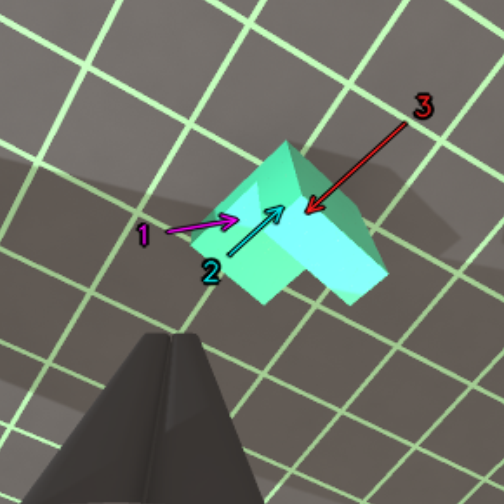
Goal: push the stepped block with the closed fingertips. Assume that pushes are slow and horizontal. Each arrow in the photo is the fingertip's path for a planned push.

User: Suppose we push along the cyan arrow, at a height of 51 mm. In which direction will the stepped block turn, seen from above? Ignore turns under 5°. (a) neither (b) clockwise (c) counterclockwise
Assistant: b
